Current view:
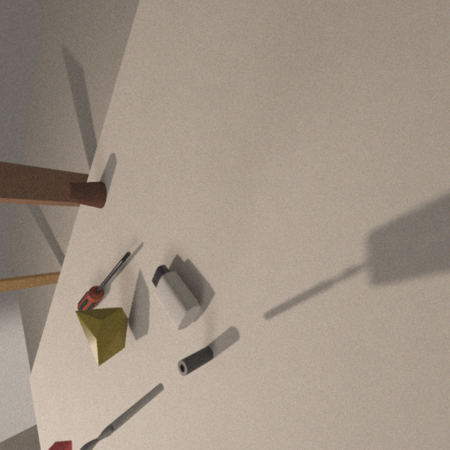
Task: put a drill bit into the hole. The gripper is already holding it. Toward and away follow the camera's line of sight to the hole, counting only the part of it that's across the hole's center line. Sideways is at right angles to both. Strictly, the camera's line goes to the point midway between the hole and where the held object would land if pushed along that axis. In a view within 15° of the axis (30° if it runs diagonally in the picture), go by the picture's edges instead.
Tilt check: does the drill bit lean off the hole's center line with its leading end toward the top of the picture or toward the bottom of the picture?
up

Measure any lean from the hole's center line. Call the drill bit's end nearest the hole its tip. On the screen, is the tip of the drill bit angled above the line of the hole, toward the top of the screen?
Yes

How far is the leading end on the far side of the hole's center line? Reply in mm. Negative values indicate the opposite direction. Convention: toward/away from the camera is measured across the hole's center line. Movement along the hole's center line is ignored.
-3.5

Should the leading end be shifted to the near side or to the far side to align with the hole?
far side
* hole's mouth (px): (182, 368)
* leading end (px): (161, 386)
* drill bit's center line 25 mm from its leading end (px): (105, 433)
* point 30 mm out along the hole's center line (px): (123, 401)
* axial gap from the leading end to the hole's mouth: 14.6 mm
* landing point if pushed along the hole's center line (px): (187, 371)
